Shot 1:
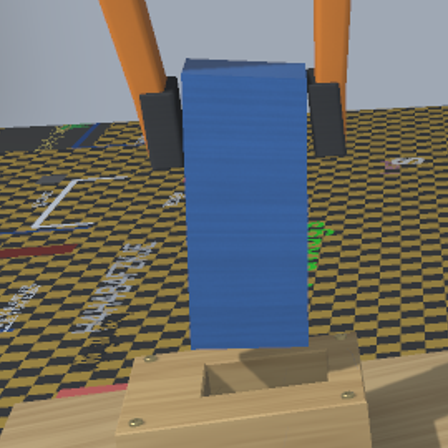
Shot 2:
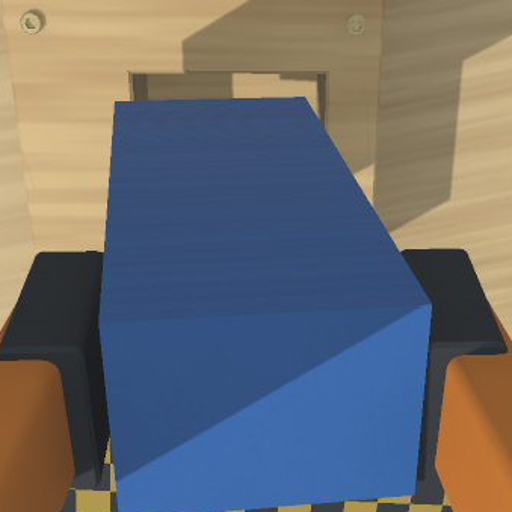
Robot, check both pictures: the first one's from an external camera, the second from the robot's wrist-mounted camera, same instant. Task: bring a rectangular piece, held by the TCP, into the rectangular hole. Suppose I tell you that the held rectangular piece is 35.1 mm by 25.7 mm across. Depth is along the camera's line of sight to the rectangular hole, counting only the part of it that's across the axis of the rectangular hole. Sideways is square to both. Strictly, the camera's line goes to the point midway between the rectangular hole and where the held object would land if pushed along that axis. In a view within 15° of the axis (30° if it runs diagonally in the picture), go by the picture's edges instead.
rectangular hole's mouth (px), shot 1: (266, 371)
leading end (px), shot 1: (251, 333)
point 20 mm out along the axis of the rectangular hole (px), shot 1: (258, 315)
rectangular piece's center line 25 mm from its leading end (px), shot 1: (249, 261)
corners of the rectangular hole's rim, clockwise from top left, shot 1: (206, 363), (325, 349), (328, 380), (202, 396)
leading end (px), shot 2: (213, 166)
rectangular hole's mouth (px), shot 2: (231, 146)
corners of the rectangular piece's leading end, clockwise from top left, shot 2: (114, 101), (305, 96), (303, 225), (125, 233)
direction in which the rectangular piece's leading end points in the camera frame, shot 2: [-0.15, -0.49, 0.86]
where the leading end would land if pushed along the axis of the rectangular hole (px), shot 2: (215, 145)
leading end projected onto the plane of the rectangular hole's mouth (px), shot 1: (256, 372)
